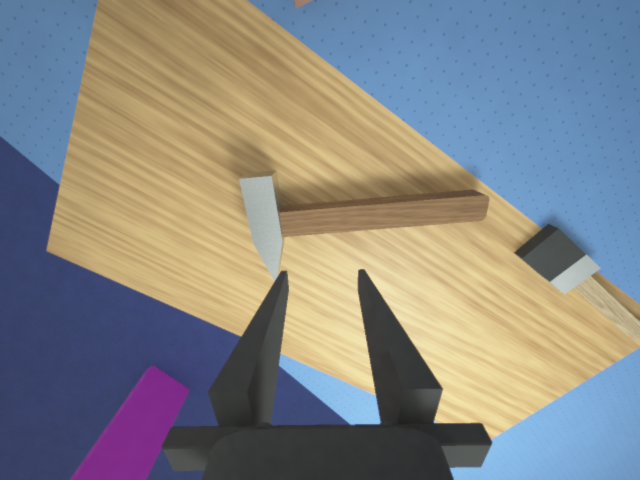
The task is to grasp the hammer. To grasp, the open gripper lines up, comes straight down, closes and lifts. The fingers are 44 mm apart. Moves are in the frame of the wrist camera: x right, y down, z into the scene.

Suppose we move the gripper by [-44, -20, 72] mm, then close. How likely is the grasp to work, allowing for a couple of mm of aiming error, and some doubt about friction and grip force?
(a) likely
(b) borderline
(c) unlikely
a

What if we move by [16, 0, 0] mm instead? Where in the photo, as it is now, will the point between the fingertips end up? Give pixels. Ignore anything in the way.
[348, 279]

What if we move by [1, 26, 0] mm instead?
[324, 320]

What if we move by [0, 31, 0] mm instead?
[322, 327]

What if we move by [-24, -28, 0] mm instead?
[285, 235]
